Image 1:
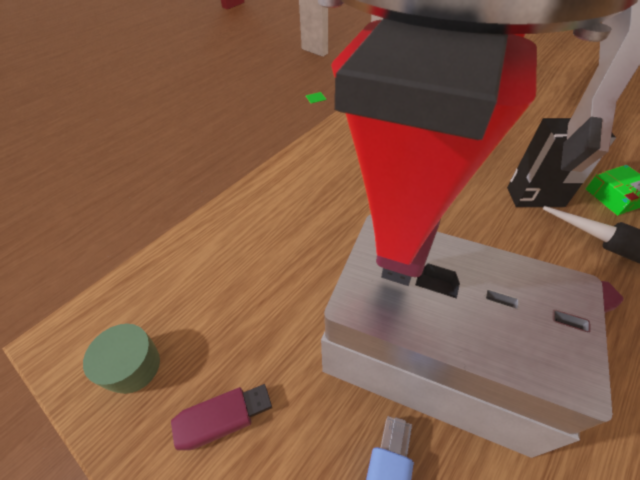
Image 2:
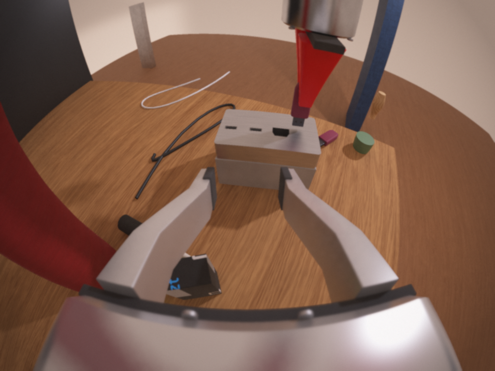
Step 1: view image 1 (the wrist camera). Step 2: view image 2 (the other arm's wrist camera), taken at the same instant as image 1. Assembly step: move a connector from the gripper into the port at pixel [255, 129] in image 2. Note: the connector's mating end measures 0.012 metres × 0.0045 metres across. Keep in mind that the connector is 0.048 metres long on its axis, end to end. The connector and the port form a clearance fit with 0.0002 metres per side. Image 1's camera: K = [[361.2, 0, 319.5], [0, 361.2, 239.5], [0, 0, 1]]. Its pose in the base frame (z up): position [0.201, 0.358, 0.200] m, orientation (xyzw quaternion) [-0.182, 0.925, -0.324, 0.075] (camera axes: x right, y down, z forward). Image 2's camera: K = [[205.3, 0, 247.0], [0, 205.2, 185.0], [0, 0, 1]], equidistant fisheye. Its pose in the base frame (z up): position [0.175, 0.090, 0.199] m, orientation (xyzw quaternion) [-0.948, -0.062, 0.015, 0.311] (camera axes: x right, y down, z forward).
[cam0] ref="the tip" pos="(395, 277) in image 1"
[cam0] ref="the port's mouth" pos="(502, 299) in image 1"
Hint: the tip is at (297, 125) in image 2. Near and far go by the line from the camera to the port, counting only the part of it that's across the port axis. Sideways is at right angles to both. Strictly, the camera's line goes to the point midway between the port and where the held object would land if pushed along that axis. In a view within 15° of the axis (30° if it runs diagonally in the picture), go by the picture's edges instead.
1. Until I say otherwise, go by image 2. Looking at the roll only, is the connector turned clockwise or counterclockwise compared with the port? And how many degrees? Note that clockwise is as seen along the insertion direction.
0°
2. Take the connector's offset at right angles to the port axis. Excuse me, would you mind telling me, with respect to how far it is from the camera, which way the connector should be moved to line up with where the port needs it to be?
Nearer the camera
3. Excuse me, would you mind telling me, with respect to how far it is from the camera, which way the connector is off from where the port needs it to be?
Too far from the camera
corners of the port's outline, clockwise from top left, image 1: (487, 289), (518, 299), (517, 309), (485, 299)
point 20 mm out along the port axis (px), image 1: (521, 272)
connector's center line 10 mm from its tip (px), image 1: (399, 265)
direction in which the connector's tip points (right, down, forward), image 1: [0.04, 0.58, 0.81]
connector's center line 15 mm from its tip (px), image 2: (299, 113)
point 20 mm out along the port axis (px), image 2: (256, 113)
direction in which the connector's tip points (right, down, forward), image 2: [-0.02, 0.64, 0.77]
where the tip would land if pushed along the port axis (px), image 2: (296, 128)
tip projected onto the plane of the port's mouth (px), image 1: (394, 283)
